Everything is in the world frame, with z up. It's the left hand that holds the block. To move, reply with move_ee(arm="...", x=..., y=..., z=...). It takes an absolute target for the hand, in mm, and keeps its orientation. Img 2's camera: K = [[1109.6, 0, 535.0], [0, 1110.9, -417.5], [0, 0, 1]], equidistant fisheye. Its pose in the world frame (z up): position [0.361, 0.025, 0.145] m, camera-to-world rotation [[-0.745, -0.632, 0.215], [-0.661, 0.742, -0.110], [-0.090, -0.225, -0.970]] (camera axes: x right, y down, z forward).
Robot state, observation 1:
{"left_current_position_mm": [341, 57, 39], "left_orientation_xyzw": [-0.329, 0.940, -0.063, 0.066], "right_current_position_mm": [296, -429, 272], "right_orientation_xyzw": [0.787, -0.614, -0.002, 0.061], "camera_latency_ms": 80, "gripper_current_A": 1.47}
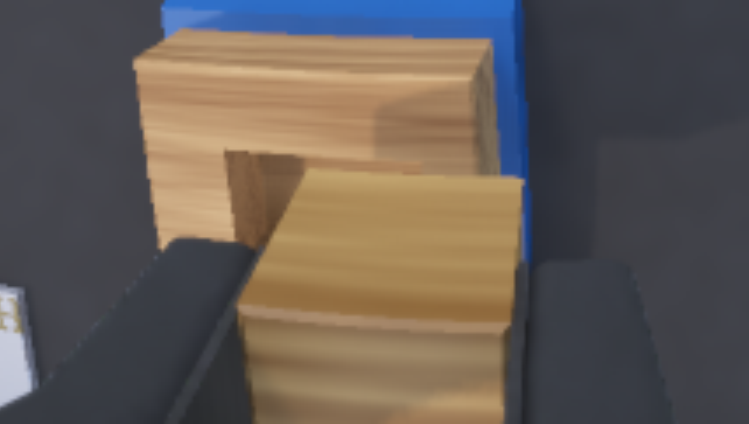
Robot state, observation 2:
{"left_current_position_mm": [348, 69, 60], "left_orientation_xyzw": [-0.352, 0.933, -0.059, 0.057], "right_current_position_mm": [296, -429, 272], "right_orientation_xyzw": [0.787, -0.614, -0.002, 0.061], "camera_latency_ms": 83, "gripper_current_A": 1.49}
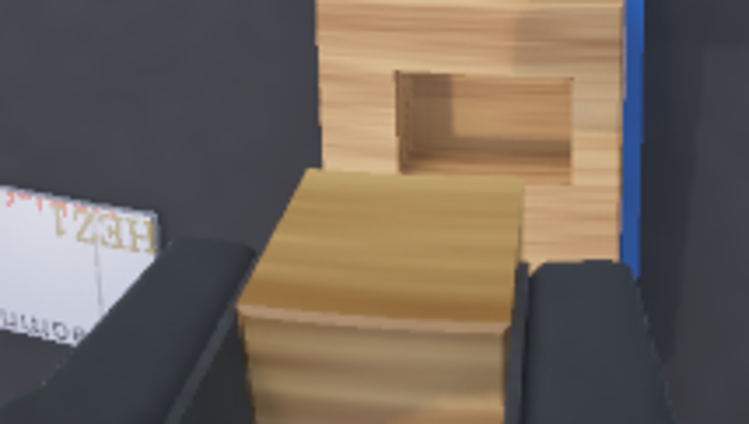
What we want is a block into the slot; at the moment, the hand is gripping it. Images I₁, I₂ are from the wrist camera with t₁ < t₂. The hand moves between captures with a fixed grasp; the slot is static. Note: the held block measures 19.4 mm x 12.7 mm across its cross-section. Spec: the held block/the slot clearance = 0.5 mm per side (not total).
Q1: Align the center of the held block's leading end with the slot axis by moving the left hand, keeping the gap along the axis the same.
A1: move_ee(arm="left", x=346, y=68, z=60)

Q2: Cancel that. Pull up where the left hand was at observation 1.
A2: [341, 57, 39]
